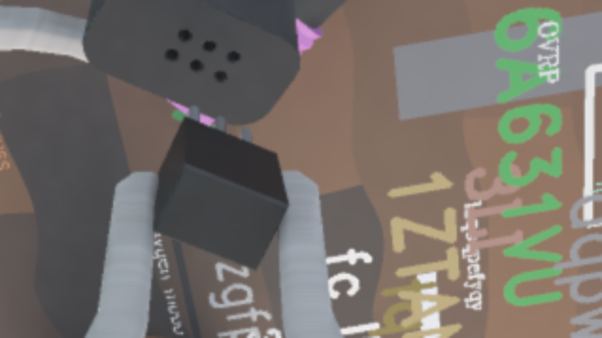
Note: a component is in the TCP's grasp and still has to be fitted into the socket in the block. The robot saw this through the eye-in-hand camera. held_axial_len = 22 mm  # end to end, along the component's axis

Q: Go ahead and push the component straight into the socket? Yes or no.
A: No. Tilt the component's back end 2.1° left and 19.5° farther from the camera, pivoting on its leading end. Twist it 4.1° clockwise, as seen from its back end. Move the component 0.17 cm left and 0.62 cm closer to the camera. Then push it straight in.

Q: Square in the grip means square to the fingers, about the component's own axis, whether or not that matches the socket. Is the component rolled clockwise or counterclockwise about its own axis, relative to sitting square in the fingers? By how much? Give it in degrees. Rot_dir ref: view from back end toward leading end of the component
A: clockwise, 24.7°

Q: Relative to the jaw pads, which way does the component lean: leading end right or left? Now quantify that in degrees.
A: left, 2.8°

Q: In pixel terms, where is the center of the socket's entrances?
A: [202, 56]

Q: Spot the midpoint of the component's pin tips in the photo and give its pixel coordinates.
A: [214, 134]

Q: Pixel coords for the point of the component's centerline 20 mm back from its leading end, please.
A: [220, 210]

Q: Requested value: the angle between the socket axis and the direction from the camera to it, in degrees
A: 37.3°

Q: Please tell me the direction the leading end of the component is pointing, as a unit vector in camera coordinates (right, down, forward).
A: [-0.04, -0.21, 0.98]

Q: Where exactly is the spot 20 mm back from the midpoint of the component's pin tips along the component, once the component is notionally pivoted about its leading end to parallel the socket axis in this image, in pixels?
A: [211, 263]

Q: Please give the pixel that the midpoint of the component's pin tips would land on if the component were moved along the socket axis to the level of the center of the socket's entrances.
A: [214, 95]

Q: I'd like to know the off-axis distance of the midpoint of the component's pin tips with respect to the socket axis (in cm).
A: 0.65 cm
